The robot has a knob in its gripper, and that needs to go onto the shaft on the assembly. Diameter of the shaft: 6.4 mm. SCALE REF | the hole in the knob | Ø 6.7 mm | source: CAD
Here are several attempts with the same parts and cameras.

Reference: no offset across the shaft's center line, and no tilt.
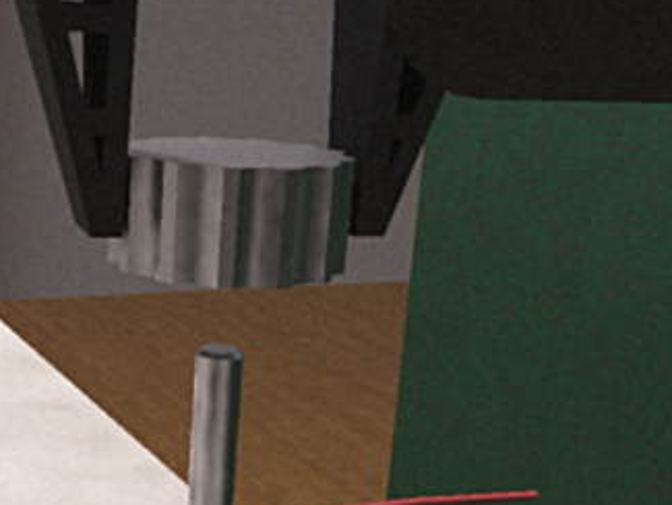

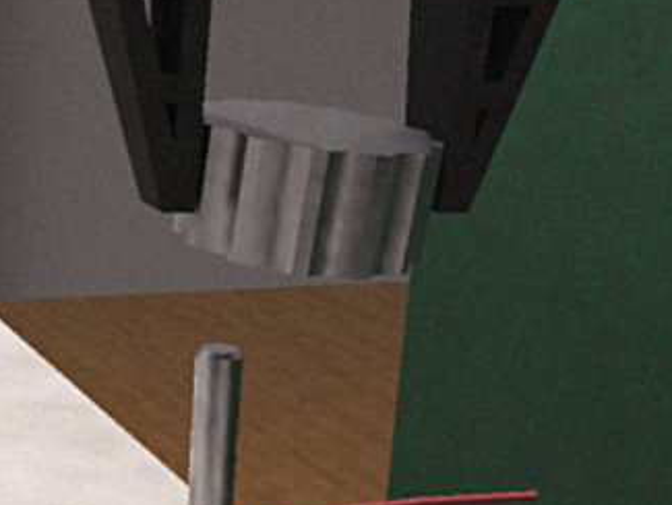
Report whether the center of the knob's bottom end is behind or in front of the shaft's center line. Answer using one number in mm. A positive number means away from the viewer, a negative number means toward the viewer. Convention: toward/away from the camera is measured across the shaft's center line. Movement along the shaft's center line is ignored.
-7.1
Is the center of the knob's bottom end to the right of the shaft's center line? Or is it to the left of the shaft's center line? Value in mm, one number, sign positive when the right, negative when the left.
8.7
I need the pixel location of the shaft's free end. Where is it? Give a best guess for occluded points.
(220, 348)
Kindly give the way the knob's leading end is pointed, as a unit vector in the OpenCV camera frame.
[-0.12, 0.91, 0.39]
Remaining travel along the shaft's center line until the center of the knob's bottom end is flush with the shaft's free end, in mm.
16.5 mm

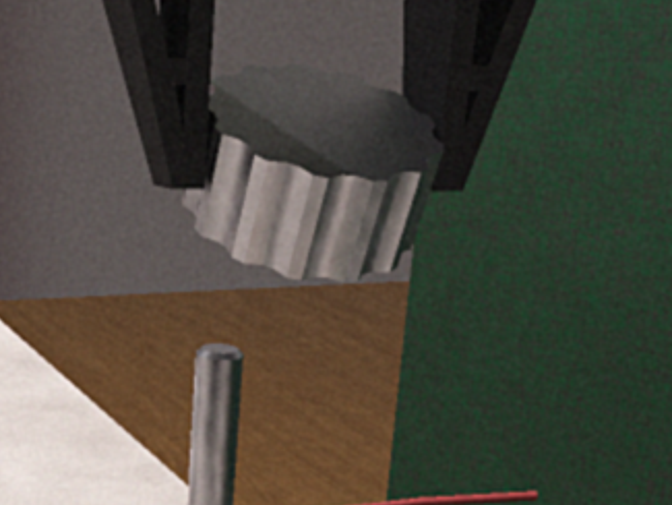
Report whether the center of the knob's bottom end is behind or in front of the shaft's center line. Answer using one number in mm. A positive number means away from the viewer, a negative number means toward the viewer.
5.6
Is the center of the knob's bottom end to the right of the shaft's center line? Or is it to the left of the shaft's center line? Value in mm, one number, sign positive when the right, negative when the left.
9.2
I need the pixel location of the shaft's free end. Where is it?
(220, 348)
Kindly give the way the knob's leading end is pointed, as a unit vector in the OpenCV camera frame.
[-0.14, 0.76, 0.64]
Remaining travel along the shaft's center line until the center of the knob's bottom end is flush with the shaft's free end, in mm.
17.4 mm

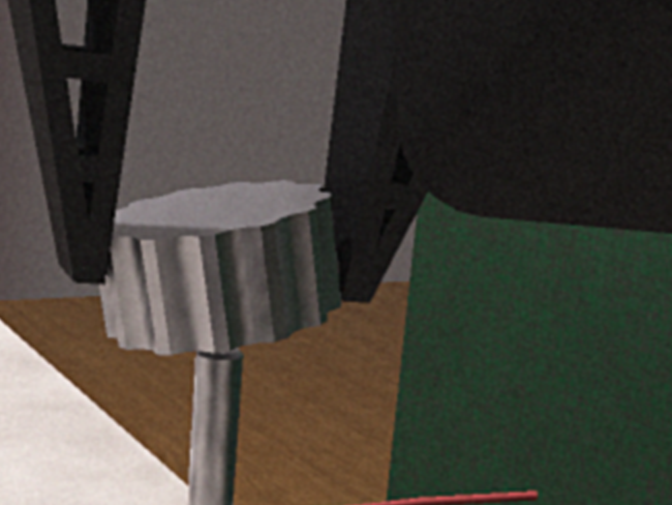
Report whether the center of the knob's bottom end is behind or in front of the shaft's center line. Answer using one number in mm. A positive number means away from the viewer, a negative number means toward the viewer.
-1.3
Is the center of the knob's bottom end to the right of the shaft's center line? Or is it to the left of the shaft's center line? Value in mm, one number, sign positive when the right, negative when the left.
0.1
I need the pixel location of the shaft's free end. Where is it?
(220, 348)
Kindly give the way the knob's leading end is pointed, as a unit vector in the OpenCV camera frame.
[0.15, 0.93, 0.35]
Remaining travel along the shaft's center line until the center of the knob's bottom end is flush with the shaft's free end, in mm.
4.8 mm

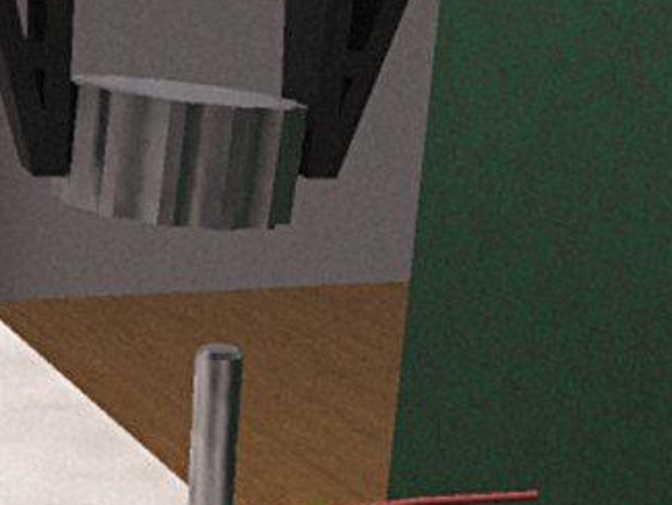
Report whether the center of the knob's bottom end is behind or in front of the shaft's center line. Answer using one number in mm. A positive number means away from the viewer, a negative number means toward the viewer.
-1.7
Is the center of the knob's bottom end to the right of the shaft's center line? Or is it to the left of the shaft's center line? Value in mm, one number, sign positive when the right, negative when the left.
-7.6
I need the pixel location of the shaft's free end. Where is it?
(220, 348)
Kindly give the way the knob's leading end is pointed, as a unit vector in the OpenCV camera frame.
[-0.11, 0.94, 0.32]
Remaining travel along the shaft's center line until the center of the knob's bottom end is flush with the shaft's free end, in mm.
19.2 mm

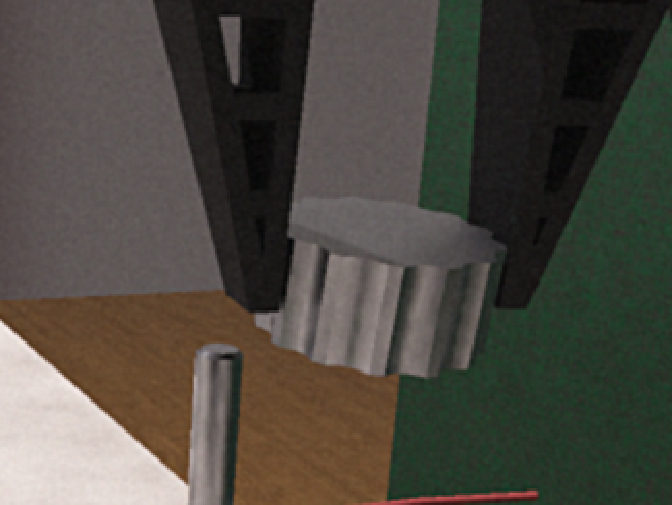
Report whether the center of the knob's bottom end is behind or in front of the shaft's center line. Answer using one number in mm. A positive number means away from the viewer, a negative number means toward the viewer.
6.4
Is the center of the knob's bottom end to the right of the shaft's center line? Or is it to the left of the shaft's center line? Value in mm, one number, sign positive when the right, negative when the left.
19.8
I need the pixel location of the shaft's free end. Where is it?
(220, 348)
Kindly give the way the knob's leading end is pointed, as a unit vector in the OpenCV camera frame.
[-0.09, 0.90, 0.43]
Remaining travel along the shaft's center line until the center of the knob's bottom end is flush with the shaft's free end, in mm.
2.1 mm

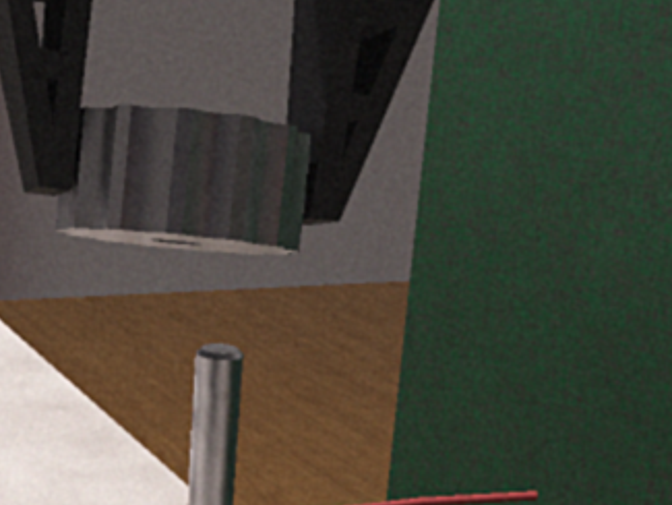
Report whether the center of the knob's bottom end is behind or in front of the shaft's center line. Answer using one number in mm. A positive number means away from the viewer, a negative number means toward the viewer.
-5.0
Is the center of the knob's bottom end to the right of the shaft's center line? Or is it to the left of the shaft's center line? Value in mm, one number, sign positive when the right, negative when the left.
-6.5
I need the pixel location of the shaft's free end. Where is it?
(220, 348)
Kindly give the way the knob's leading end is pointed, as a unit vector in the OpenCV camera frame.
[-0.09, 0.99, 0.09]
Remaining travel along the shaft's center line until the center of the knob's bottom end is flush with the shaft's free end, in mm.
15.1 mm

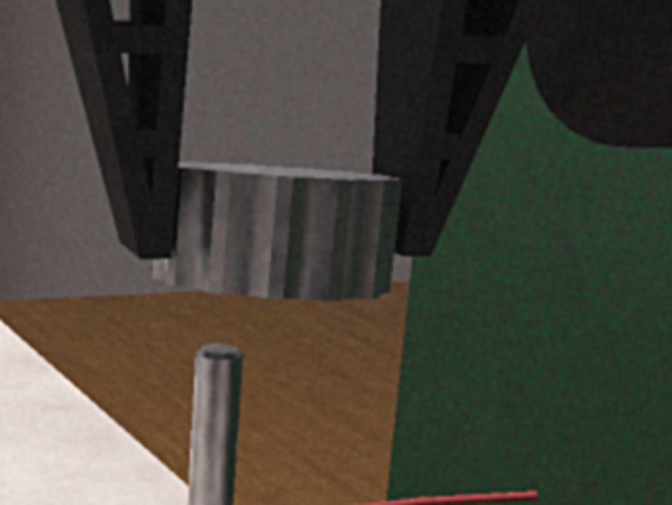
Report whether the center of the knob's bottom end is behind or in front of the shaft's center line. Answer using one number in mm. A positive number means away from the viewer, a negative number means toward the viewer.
-1.3
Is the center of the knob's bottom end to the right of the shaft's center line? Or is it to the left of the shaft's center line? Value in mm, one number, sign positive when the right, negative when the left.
6.0
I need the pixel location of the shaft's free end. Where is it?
(220, 348)
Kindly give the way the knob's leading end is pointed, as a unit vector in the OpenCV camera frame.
[-0.06, 0.97, 0.23]
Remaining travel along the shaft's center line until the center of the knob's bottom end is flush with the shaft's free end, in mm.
9.6 mm
